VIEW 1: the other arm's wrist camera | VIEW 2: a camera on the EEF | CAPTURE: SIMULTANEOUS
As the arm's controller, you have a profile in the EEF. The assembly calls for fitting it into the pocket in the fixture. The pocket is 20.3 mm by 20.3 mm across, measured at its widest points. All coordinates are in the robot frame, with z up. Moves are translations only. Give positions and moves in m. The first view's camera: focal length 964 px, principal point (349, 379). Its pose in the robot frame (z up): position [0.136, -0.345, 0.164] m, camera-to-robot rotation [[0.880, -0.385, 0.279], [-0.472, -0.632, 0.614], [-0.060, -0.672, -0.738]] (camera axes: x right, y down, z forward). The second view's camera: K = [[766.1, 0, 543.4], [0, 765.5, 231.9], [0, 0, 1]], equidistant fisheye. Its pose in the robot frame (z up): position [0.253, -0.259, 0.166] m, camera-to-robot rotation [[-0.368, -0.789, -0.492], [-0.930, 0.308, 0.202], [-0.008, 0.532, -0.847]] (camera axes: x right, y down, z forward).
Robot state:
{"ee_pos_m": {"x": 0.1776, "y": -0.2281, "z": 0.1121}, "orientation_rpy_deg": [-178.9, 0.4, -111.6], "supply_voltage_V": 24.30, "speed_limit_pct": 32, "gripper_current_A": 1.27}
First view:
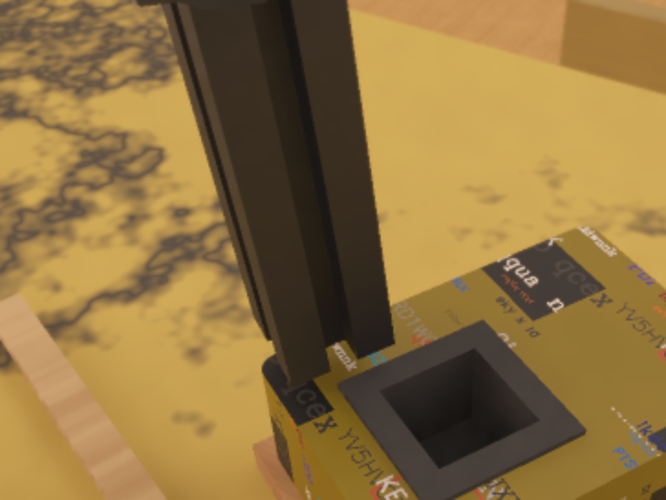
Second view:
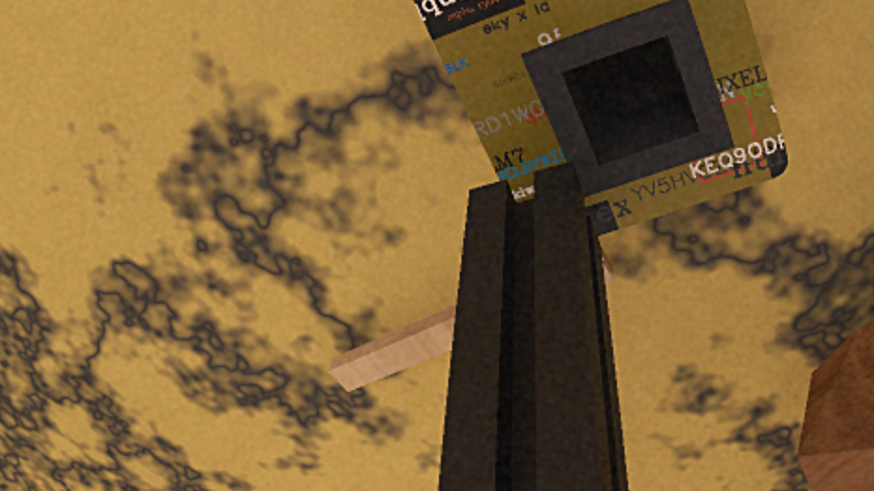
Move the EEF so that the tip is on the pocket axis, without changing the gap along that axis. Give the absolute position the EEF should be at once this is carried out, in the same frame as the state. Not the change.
{"x": 0.1913, "y": -0.2525, "z": 0.1121}
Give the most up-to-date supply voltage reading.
24.30 V
